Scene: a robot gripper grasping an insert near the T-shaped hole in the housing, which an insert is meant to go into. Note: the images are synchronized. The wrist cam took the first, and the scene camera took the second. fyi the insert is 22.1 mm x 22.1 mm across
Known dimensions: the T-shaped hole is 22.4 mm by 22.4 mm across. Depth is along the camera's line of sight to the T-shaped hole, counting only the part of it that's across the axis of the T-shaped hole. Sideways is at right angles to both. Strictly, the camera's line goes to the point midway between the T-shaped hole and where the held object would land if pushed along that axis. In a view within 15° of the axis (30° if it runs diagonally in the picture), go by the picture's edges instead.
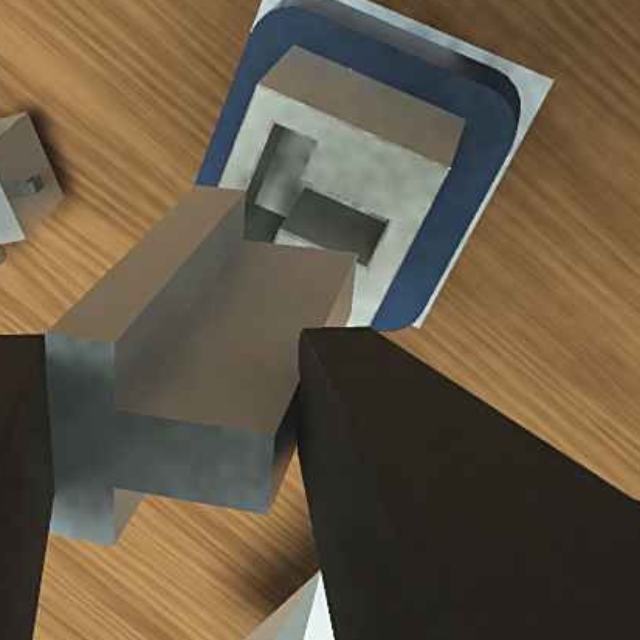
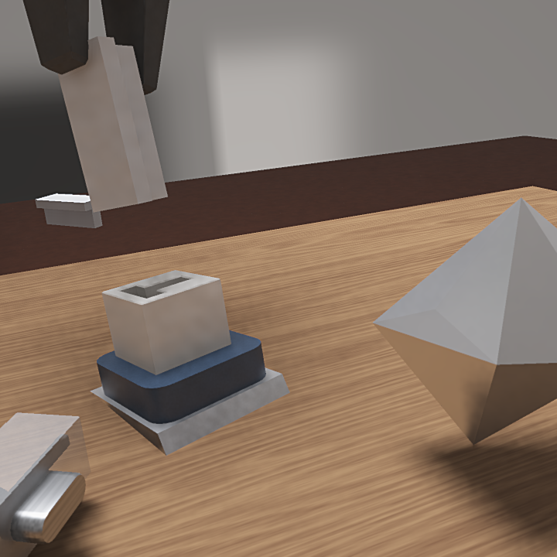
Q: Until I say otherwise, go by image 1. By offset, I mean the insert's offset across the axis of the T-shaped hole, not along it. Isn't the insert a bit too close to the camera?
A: Yes

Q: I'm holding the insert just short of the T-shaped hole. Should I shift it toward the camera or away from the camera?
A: I should shift it away from the camera.

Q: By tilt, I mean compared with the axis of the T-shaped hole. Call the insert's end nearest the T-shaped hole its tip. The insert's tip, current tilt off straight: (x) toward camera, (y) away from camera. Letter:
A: y

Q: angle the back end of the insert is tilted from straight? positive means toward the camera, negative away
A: +5°

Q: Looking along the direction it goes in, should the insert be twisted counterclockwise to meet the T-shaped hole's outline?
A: No.

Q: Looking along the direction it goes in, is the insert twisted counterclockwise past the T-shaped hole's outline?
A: Yes.
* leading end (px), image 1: (272, 273)
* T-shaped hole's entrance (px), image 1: (312, 215)
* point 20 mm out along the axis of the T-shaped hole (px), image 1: (283, 266)
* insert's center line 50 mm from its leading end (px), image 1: (165, 442)
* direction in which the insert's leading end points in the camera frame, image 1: [0.30, -0.41, 0.86]
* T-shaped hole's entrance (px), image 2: (160, 285)
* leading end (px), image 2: (138, 203)
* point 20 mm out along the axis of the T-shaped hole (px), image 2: (149, 230)
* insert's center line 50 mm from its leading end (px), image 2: (102, 56)
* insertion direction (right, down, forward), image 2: [0.14, 0.96, 0.25]
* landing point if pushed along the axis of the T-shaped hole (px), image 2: (154, 284)
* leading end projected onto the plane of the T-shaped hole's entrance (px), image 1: (317, 196)
